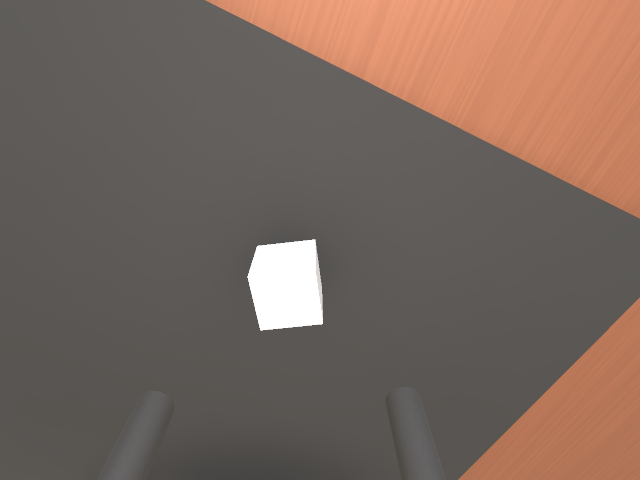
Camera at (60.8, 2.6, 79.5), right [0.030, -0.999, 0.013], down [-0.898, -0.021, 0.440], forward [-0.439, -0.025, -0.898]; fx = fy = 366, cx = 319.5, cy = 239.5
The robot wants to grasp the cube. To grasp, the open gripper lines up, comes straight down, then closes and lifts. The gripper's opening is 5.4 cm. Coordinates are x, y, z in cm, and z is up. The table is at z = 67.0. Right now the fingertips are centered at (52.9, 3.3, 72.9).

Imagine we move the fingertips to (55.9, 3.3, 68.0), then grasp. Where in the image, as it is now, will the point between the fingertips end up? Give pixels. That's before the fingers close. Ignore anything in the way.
(290, 220)

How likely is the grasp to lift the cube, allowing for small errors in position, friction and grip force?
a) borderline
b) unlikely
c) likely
b
